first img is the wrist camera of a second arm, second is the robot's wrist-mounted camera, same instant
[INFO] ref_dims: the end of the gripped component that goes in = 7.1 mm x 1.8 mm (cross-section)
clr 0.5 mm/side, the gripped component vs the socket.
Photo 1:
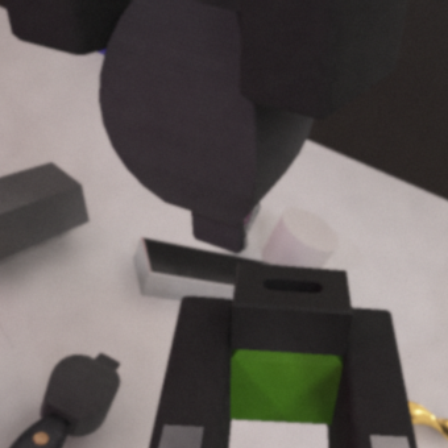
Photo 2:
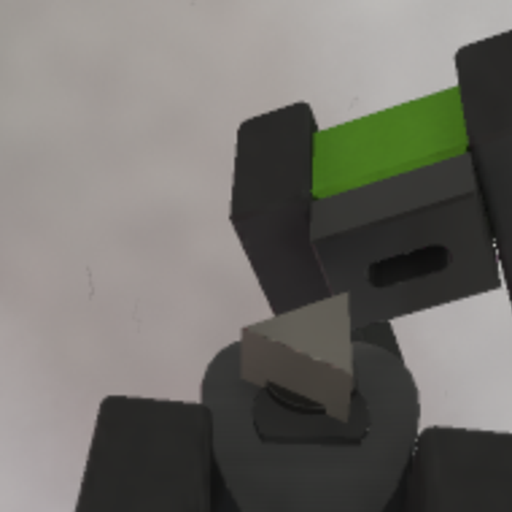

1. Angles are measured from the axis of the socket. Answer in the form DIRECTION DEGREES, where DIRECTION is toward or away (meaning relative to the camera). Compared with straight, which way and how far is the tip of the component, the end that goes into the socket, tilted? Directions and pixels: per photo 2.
toward 6
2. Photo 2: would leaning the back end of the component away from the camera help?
no
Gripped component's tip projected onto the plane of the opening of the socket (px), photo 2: [305, 294]
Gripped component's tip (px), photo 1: [218, 242]
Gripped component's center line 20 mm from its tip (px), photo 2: [306, 488]
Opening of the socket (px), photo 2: [407, 267]
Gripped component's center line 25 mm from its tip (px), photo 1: [212, 22]
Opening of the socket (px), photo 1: [292, 285]
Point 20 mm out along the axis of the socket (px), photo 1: [308, 135]
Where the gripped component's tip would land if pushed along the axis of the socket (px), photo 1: [218, 278]
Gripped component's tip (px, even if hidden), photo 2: [304, 327]
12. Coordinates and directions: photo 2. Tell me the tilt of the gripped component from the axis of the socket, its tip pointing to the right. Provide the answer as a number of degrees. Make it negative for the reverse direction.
-2
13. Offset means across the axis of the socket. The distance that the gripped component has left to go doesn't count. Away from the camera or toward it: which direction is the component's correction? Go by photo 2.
Toward the camera.
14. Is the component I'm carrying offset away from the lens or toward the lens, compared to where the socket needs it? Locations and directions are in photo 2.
It's offset away from the lens.
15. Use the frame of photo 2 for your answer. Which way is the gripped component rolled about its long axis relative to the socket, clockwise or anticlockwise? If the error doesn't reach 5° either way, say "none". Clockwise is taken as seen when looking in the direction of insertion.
Clockwise
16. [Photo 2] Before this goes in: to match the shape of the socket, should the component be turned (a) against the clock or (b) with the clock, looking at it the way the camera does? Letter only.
a
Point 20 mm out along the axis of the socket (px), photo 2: [416, 399]
